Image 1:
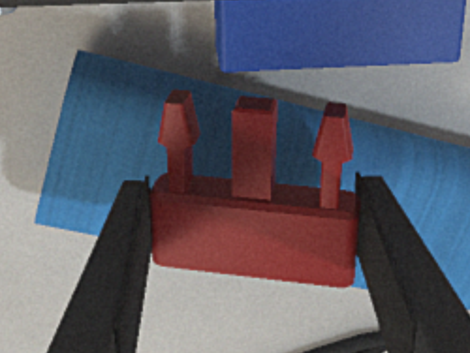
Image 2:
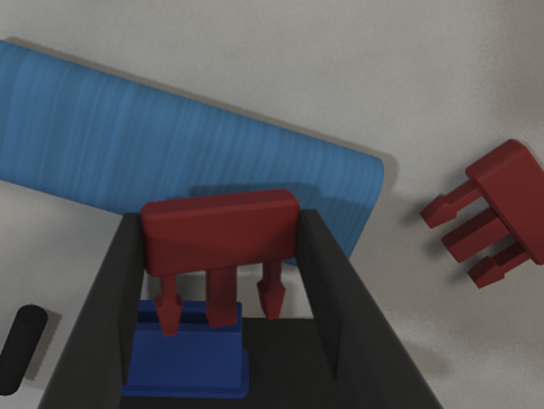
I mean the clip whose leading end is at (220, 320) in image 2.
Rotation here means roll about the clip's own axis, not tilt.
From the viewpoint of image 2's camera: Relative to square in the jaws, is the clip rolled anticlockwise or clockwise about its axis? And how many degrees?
anticlockwise, 12 degrees
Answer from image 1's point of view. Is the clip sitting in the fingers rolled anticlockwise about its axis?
no
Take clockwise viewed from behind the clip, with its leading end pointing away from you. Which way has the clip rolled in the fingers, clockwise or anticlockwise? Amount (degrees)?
anticlockwise, 12 degrees
